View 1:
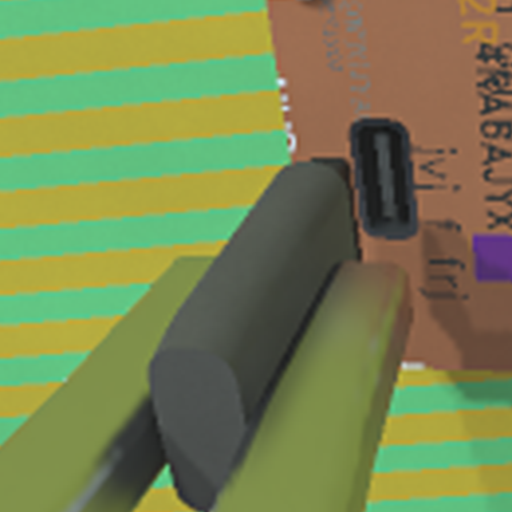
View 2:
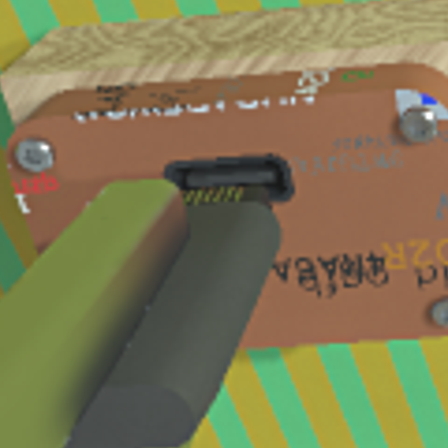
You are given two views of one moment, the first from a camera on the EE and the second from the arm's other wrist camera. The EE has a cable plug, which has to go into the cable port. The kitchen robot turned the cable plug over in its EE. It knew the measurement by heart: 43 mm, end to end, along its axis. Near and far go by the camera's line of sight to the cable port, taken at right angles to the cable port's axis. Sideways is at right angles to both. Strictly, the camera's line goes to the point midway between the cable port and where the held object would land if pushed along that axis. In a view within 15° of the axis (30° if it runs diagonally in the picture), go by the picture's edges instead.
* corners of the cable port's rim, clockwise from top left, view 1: (356, 125), (400, 127), (411, 232), (369, 231)
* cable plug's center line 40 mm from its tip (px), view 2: (102, 403)
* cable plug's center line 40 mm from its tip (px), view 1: (214, 418)
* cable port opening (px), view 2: (228, 182)
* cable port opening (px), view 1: (384, 180)
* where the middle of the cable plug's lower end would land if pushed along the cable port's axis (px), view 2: (236, 163)
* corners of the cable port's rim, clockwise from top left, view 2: (168, 168), (280, 160), (288, 195), (178, 203)
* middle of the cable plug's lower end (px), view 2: (213, 204)

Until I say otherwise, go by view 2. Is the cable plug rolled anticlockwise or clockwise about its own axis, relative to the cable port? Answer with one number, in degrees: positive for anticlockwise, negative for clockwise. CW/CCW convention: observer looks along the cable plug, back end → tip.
0

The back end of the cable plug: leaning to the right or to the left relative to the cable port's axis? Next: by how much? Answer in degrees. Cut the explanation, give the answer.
0°

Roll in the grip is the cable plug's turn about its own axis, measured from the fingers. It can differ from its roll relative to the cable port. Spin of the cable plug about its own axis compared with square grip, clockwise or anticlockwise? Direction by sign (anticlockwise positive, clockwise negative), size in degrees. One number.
0
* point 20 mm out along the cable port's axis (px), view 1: (342, 259)

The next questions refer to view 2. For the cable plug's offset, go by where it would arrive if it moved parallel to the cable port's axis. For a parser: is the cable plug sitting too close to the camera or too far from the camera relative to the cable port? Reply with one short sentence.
It is too close to the camera.

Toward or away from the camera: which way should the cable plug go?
Away from the camera
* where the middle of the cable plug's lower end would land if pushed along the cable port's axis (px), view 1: (361, 168)
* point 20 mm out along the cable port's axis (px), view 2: (187, 258)
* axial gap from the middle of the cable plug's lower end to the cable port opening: 11.6 mm
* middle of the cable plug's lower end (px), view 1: (336, 211)

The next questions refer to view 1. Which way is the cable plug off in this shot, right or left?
It's off to the left.
